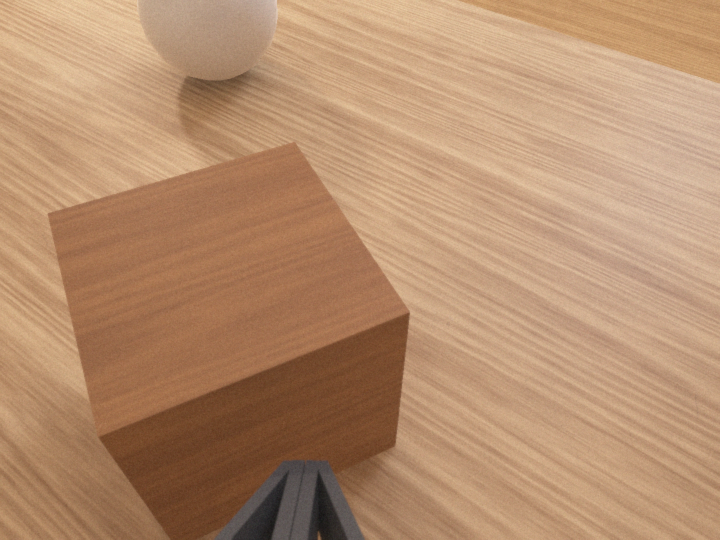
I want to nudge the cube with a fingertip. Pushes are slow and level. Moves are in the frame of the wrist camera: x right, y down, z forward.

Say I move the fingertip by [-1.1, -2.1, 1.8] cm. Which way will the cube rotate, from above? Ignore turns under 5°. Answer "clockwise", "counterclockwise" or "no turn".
no turn

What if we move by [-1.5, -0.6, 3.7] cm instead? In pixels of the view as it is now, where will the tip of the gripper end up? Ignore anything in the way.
[257, 413]

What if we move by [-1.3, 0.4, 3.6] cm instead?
[266, 455]

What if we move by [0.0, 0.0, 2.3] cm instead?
[314, 454]
